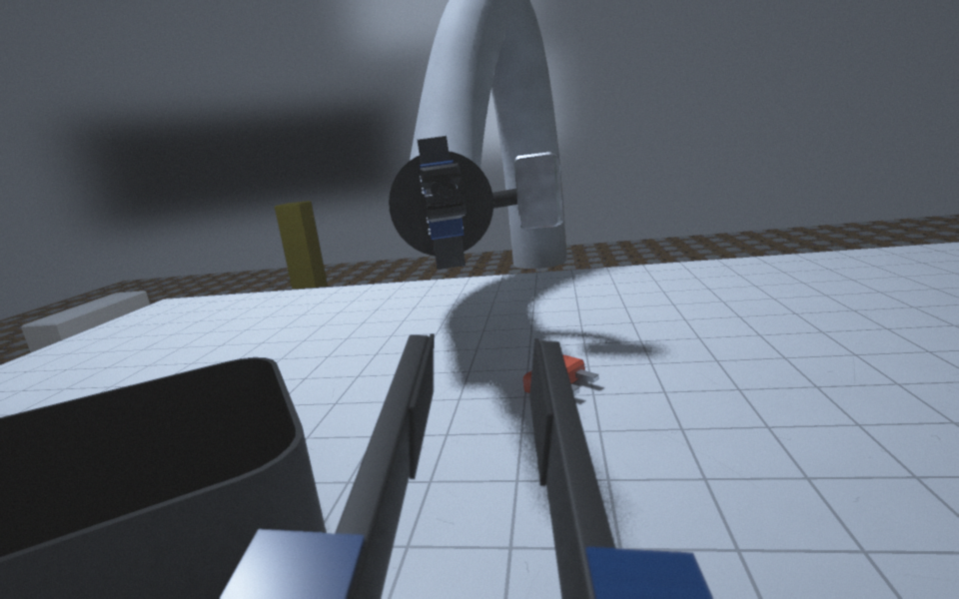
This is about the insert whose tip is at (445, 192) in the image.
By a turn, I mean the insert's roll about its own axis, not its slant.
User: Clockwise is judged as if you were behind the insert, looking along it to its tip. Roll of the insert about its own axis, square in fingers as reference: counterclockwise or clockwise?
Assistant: Counterclockwise
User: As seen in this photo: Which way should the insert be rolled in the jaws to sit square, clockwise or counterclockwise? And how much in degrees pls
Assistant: Counterclockwise, 29.3 degrees
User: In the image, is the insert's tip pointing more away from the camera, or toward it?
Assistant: Toward
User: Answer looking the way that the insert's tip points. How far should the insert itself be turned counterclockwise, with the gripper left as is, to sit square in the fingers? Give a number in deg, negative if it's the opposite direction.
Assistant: -29.3
